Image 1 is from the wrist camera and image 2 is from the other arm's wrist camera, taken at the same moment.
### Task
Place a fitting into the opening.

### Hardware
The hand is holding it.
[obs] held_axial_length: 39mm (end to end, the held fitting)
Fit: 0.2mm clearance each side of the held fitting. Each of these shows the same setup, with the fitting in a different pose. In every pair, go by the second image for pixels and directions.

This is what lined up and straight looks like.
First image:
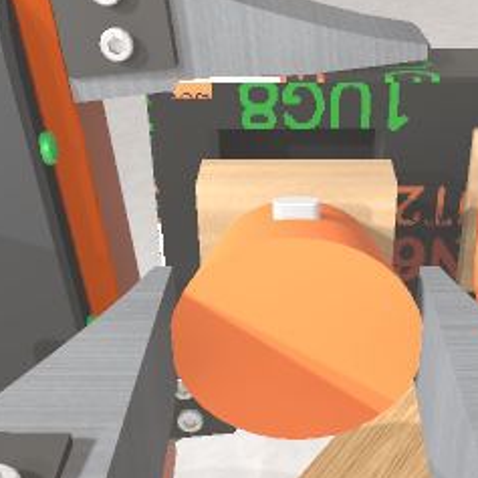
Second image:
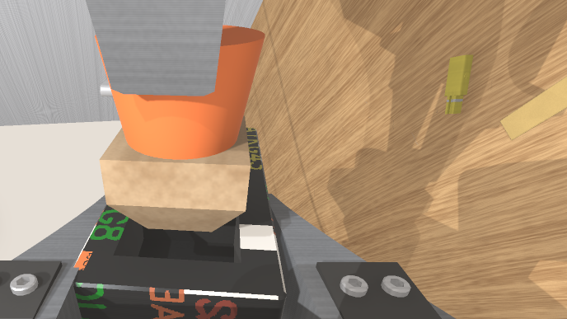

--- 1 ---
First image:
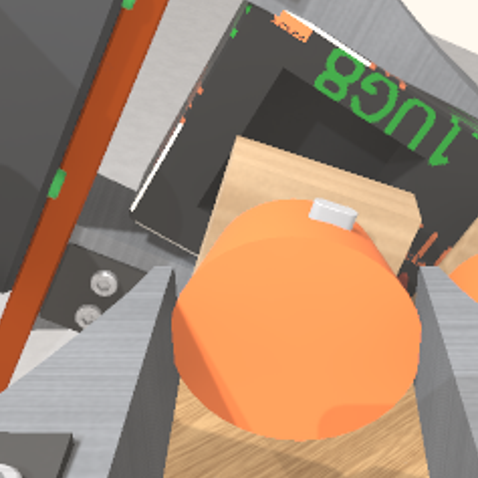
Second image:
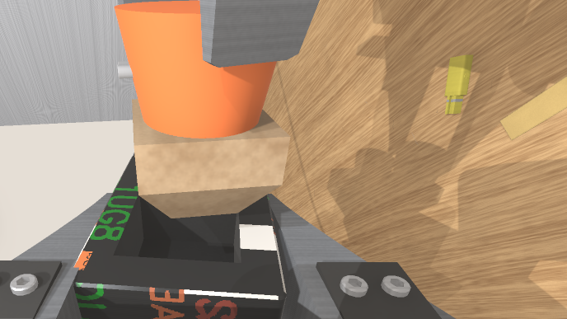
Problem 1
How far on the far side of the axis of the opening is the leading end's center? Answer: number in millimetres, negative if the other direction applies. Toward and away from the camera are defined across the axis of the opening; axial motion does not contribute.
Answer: -0.5
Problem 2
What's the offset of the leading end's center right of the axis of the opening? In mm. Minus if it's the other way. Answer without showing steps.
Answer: +3.9
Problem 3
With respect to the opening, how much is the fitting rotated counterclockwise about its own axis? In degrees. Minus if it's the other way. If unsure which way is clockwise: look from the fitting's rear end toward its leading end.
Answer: +13
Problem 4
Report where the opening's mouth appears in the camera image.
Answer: x=183, y=222
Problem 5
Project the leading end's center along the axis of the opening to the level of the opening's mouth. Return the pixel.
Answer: x=198, y=223

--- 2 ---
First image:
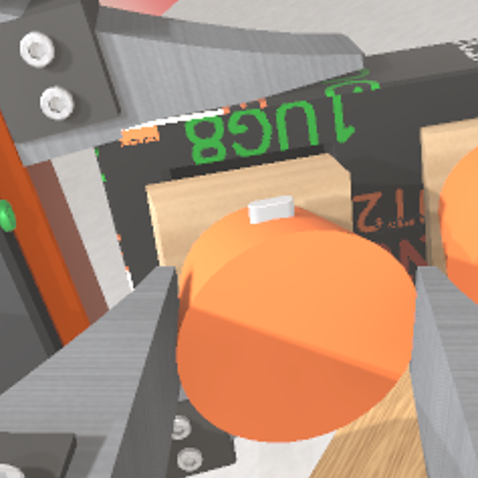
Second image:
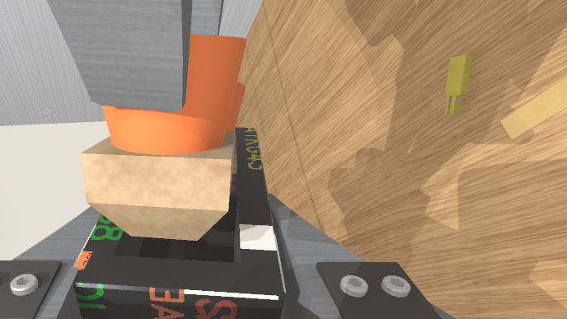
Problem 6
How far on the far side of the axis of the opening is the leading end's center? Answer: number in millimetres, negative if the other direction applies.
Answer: -3.7
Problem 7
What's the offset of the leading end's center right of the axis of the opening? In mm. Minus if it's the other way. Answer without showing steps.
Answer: -3.2
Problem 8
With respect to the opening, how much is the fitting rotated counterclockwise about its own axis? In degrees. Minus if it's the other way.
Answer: -3
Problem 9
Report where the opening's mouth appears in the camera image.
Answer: x=183, y=222
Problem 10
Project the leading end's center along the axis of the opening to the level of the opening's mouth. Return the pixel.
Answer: x=170, y=231
